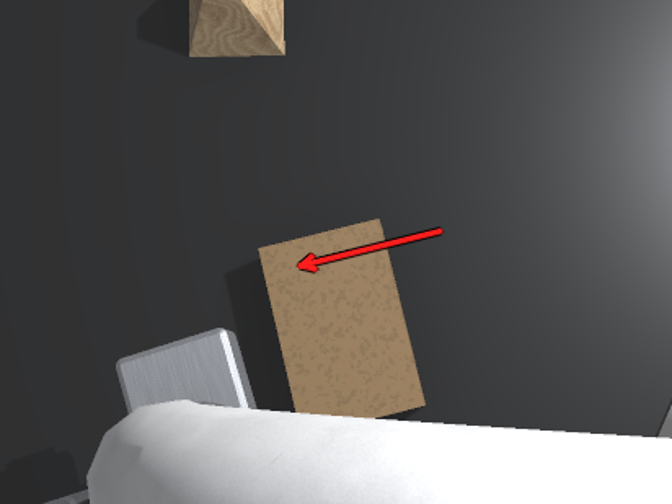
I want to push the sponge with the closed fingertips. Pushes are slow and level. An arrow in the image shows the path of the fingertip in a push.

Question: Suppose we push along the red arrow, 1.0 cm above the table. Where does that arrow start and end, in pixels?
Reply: From [440, 231] to [300, 265]

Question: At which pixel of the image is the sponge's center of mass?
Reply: [343, 327]

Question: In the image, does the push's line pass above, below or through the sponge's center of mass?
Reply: Above it

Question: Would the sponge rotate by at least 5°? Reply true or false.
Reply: true
